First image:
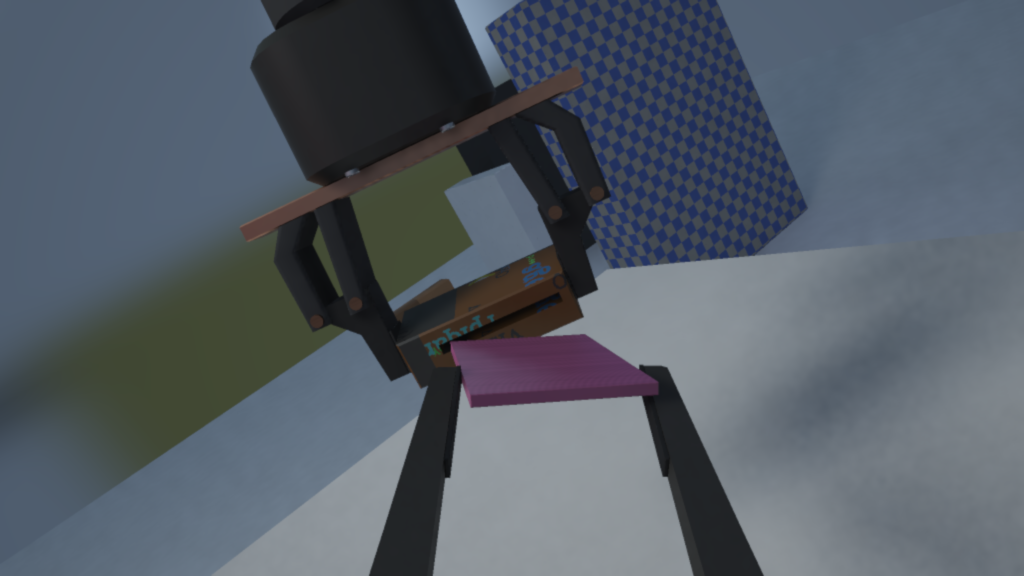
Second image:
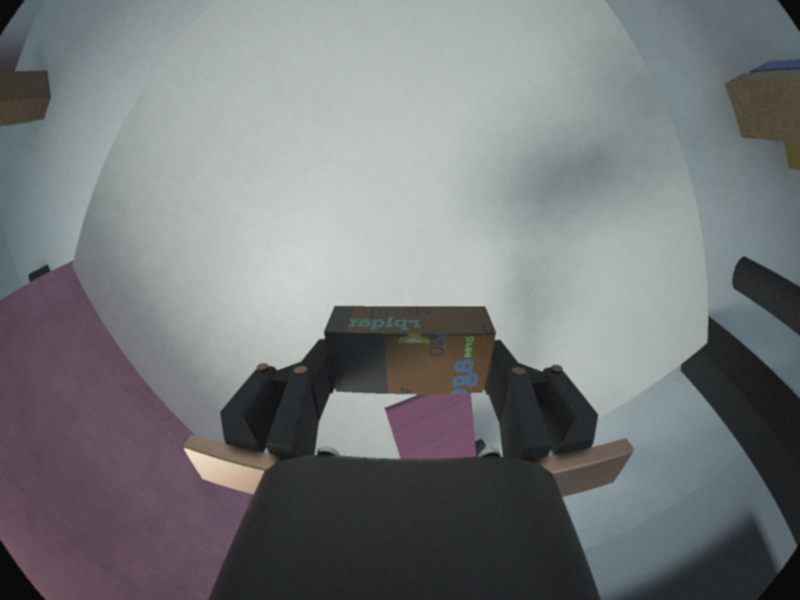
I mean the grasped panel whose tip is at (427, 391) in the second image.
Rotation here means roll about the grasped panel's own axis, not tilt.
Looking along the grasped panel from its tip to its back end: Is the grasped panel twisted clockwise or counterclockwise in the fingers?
Clockwise
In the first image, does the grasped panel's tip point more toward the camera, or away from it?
Away
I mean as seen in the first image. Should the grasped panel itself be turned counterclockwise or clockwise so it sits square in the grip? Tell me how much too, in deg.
Clockwise, 2°
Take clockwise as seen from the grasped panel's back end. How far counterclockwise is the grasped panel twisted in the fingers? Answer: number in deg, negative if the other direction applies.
2
